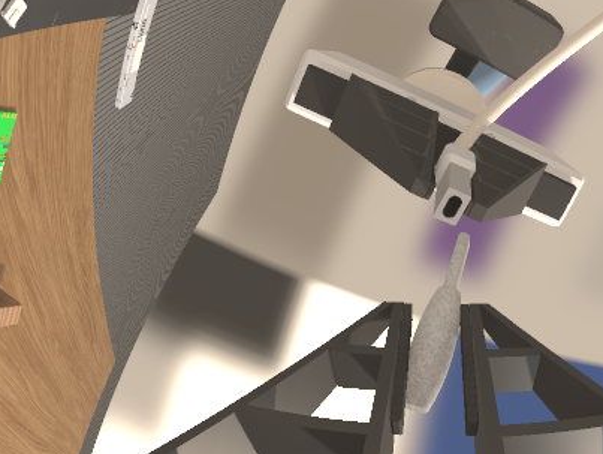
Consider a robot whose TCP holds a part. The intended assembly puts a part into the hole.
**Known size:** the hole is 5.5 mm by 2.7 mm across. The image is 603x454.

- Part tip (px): [464, 240]
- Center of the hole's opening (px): [452, 207]
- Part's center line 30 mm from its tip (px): [422, 382]
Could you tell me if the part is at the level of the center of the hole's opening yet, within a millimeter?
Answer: No
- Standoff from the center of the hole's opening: 10.5 mm
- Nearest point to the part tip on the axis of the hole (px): [451, 234]
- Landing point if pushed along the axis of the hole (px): [463, 212]
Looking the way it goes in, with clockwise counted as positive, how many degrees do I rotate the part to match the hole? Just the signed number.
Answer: +24
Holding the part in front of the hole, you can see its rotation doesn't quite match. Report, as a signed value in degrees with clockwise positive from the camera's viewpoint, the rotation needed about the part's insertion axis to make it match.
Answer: +24 degrees
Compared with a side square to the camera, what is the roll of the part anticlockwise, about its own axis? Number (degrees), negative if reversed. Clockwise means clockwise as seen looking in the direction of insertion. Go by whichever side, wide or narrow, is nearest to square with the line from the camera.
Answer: 9
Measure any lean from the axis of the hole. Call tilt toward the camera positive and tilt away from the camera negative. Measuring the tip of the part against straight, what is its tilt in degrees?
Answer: +17°
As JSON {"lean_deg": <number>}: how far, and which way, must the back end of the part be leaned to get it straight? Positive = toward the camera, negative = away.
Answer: {"lean_deg": 17}
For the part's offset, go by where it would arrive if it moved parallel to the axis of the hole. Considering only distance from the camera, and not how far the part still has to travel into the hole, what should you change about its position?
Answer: Move it closer to the camera
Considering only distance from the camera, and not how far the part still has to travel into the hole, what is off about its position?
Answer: It is too far from the camera
